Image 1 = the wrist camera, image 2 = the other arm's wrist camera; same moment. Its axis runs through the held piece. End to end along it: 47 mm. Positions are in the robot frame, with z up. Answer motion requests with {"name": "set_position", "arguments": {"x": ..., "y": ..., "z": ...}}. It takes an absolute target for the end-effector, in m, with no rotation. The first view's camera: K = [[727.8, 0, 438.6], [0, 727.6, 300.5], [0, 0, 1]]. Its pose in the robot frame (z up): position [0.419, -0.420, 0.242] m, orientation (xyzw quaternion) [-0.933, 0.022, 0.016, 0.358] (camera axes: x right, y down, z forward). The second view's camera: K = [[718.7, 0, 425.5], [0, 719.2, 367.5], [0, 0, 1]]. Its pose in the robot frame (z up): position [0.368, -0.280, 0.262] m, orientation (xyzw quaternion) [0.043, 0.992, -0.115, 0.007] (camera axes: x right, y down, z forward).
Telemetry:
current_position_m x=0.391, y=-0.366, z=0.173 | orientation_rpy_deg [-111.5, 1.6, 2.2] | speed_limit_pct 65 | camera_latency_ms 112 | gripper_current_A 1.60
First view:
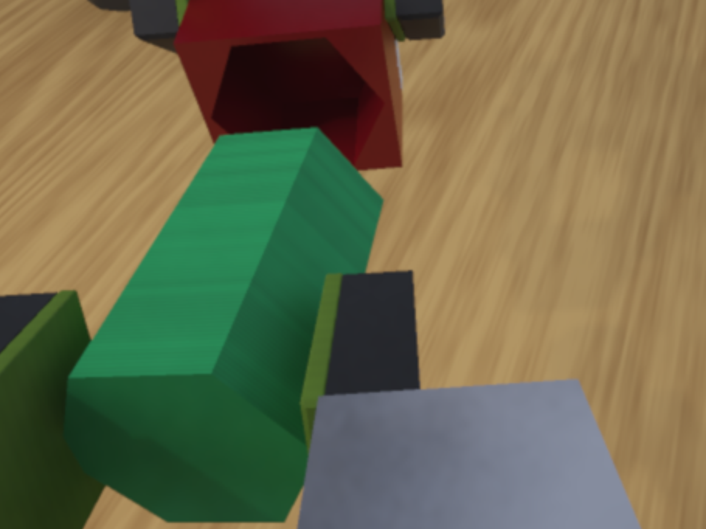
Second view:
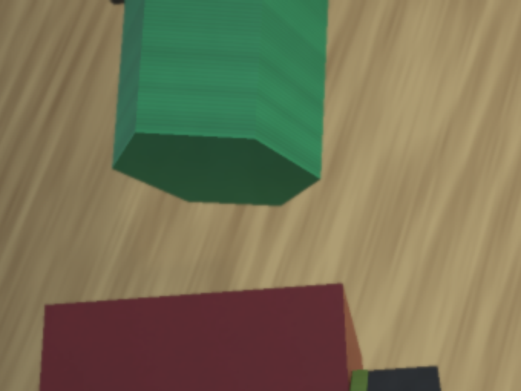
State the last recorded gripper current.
1.60 A
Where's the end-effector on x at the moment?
0.391
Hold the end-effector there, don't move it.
{"name": "set_position", "arguments": {"x": 0.391, "y": -0.366, "z": 0.173}}
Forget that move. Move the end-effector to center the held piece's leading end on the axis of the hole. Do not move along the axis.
{"name": "set_position", "arguments": {"x": 0.390, "y": -0.366, "z": 0.173}}
